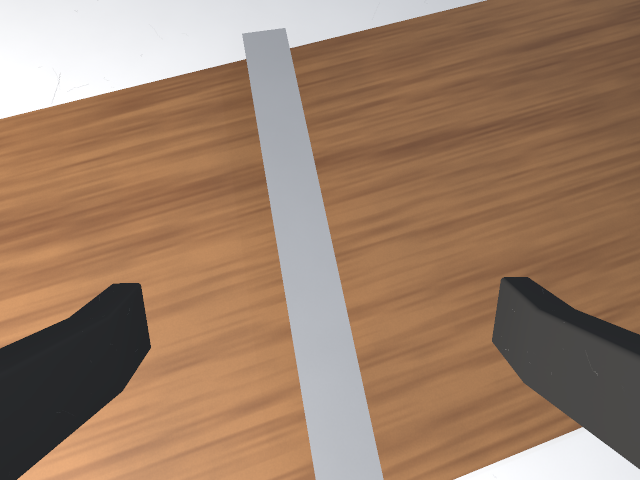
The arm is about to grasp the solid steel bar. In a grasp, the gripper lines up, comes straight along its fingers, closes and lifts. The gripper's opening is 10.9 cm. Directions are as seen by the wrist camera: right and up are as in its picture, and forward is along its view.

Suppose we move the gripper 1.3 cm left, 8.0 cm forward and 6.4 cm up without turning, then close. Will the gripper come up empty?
Yes
